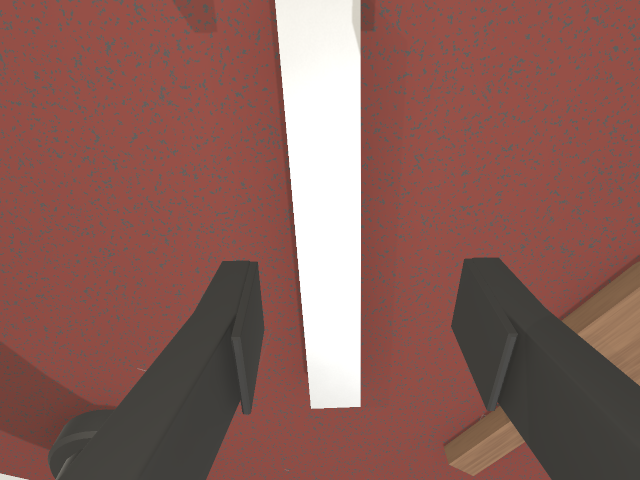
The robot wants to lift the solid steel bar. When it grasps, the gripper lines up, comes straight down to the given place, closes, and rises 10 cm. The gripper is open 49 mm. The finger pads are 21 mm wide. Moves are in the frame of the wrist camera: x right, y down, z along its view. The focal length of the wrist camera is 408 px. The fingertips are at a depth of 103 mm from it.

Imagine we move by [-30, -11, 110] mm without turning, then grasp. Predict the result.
A finger hits the solid steel bar on the way in.

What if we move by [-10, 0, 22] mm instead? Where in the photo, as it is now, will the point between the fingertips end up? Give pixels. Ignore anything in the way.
[318, 285]

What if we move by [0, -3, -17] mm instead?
[366, 290]

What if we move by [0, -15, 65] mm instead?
[344, 236]
